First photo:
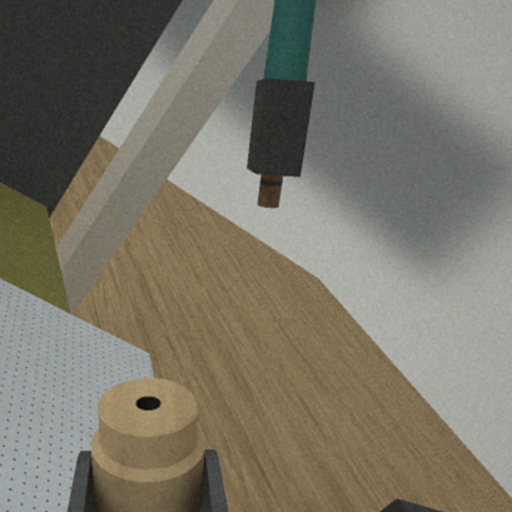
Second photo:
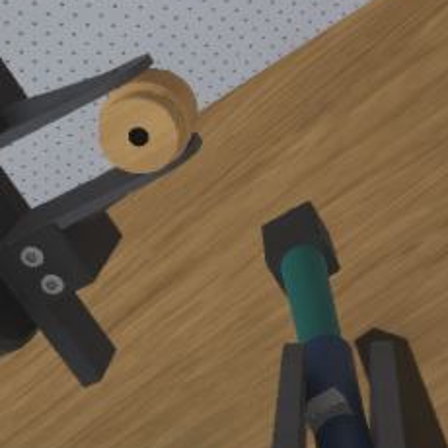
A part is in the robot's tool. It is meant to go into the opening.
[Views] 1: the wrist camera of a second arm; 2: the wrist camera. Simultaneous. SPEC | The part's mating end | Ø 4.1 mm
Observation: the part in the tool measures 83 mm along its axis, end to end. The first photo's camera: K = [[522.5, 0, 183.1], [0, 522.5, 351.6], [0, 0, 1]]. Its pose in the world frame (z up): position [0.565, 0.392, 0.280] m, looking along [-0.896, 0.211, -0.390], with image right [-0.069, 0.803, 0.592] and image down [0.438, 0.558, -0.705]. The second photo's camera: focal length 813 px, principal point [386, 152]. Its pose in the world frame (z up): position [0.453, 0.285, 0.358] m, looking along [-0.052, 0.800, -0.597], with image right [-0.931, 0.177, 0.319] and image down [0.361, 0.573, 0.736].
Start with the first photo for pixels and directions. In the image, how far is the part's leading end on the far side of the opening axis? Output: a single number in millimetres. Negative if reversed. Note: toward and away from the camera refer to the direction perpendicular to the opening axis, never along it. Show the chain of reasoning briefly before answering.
The first photo: tip at [268, 206], opening at [148, 403]
The second photo: tip at [292, 218], opening at [138, 136]
Let g be the gap along the axis, d the offset away from the first photo's camera, and s the offset to the right in the first photo
s ≈ 18.7 mm
In the first photo it looks 36.0 mm out along the axis: 0.82 g + 0.57 d - 0.07 s = 36.0
In the second photo it looks -0.9 mm out along the axis: 0.33 g - 0.75 d + 0.57 s = -0.9
Solving: g = 26.6 mm, d = 27.1 mm
Answer: 27.1
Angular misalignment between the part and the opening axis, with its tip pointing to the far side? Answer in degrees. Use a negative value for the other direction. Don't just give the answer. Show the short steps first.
If it were straight, the part would be seen about 77° from end-on
It's seen about 81° from end-on
Its tail end leans 81 - 77 = 4° to the far side, so its tip points to the near side
Answer: -4
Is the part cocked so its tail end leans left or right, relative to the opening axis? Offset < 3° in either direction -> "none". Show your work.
Tip at [268, 206]
30 mm back along its center line: [293, 15]
If it were straight, that would be at [289, 12]
The difference has a component of 5.5 px right
At about 6.36 px/mm, that's 5.5 / 6.36 = 0.9 mm
Its tail end leans asin(0.9 / 30) = 2° that way, so its tip points left
Answer: none
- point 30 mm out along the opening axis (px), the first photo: [148, 224]
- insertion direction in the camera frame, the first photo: [-0.03, 0.87, 0.49]
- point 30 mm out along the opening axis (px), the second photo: [108, 186]
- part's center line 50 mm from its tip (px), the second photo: [326, 365]
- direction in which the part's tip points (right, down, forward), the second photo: [-0.19, -0.30, 0.93]
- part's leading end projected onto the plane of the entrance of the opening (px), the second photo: [292, 170]
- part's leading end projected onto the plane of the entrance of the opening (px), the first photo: [253, 335]
